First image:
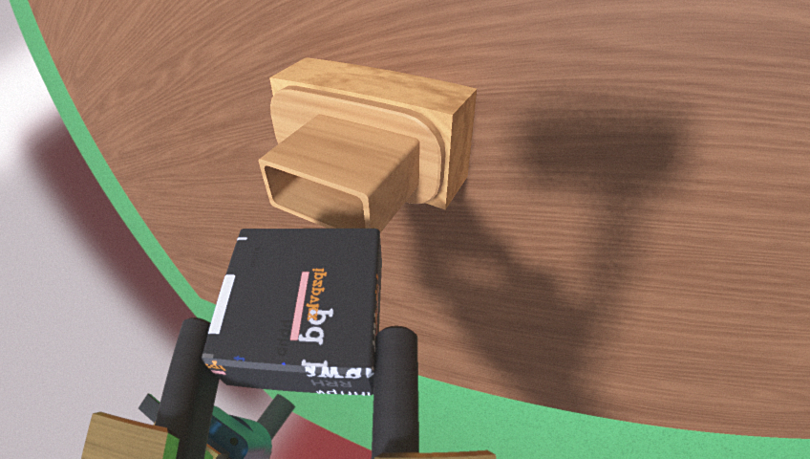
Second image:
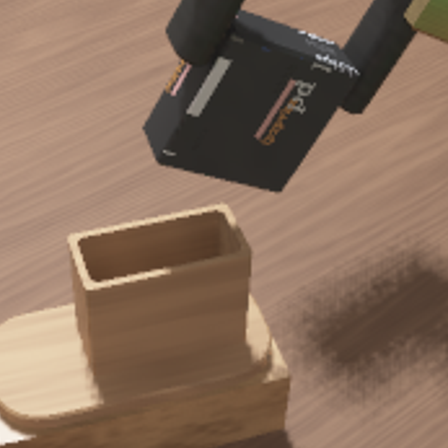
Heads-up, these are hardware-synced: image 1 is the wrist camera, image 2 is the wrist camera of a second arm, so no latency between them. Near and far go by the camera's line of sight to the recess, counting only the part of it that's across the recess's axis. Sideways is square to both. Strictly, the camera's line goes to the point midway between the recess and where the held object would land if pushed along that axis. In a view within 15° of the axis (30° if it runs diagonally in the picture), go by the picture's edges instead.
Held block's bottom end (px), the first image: (311, 244)
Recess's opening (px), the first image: (312, 200)
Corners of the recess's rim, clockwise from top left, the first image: (262, 164), (362, 198), (366, 239), (273, 202)
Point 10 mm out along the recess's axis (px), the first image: (290, 222)
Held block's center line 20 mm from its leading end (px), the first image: (298, 319)
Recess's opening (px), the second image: (159, 244)
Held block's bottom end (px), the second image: (211, 162)
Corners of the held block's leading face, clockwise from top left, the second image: (144, 131), (260, 161), (276, 192), (157, 164)
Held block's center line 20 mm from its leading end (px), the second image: (257, 89)
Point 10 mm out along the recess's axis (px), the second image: (158, 210)
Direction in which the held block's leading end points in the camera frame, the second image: [-0.43, 0.74, 0.51]
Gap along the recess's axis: 0.0164 m
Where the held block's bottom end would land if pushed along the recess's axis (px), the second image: (210, 220)
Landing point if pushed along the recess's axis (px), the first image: (350, 202)
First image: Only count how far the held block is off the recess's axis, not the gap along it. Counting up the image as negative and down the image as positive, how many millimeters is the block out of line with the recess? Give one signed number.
+7.6 mm
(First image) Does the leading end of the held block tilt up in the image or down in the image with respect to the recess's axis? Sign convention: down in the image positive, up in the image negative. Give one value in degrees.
-23
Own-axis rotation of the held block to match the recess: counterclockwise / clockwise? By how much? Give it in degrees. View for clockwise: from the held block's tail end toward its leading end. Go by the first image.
1° counterclockwise
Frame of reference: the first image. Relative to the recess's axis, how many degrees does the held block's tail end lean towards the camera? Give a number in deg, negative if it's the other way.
16
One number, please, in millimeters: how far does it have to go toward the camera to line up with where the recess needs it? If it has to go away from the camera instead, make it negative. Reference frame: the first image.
-11.8 mm
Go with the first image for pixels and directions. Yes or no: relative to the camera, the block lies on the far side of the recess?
No
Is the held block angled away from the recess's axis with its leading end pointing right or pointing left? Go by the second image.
Left
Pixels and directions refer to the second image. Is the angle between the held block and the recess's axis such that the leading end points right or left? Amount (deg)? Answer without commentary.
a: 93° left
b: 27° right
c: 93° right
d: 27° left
d
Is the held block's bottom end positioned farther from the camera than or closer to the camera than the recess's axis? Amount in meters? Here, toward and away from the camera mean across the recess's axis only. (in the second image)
0.0083 m farther
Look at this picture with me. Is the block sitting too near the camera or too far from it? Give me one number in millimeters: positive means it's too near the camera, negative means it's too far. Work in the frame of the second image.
-8.3 mm
